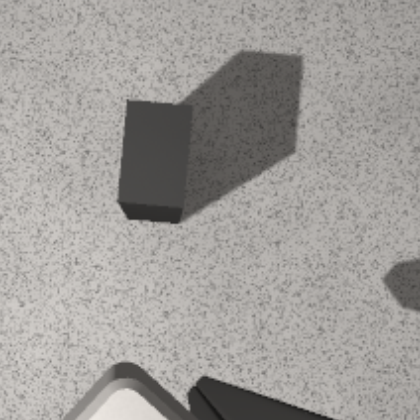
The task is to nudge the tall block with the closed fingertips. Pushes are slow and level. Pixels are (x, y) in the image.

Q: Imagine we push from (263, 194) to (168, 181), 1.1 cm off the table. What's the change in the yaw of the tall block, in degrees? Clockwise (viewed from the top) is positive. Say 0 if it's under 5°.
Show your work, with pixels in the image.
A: In the image, it goes mostly left.
The center of mass is at (156, 169). Projected to the push's height, it's at (156, 180).
The push's line passes through the center of mass.
Pushing left, through the center of mass, slides it with almost no turn.
Answer: 0
